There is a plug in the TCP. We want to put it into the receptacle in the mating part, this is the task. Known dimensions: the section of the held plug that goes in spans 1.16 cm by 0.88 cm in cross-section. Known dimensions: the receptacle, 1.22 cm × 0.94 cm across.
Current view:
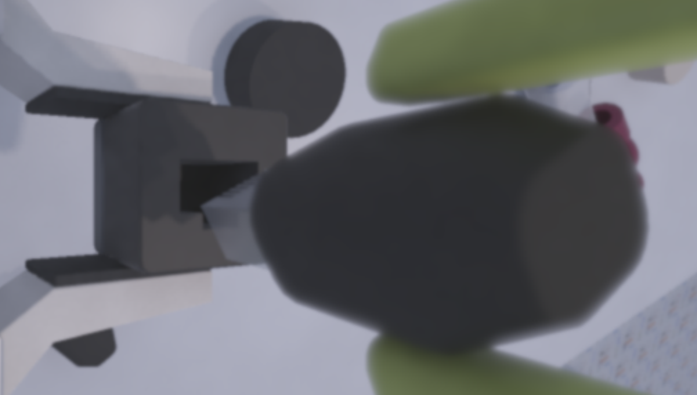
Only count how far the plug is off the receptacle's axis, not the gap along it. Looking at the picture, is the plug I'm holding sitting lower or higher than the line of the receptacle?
lower
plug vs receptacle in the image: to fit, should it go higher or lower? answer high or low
high
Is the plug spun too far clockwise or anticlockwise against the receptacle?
anticlockwise
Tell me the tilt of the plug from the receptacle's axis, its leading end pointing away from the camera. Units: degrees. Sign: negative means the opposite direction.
4.6
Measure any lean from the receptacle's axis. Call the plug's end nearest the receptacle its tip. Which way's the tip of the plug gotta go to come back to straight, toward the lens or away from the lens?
Toward
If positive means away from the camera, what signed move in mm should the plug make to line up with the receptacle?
+2 mm
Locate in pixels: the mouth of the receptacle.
(221, 186)
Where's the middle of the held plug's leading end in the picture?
(254, 208)
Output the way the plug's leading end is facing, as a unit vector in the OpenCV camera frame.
[-0.44, 0.02, 0.90]
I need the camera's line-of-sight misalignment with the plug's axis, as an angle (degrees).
27.8
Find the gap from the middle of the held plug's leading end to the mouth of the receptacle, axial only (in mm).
11
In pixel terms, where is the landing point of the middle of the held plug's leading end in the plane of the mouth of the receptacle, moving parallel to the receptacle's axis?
(209, 204)
